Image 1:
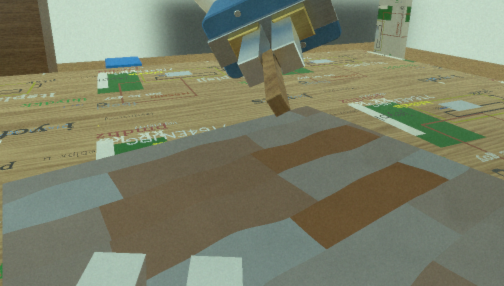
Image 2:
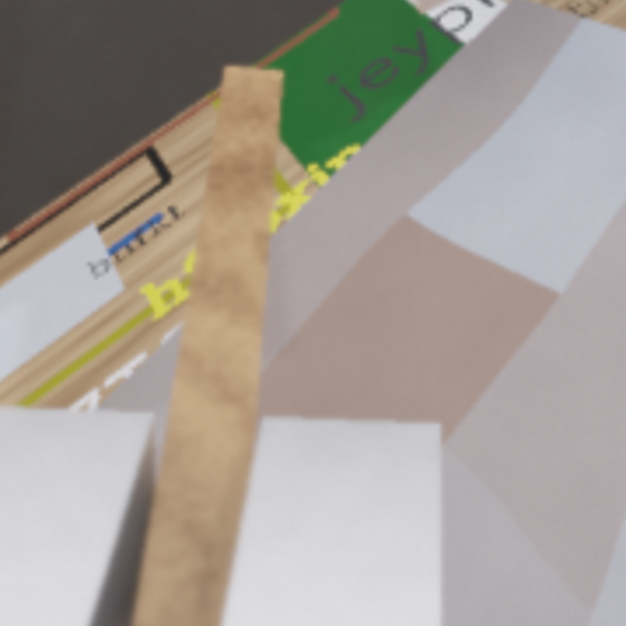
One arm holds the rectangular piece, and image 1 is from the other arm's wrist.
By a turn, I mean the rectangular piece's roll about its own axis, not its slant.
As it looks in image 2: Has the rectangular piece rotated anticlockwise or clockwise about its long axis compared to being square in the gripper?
Clockwise
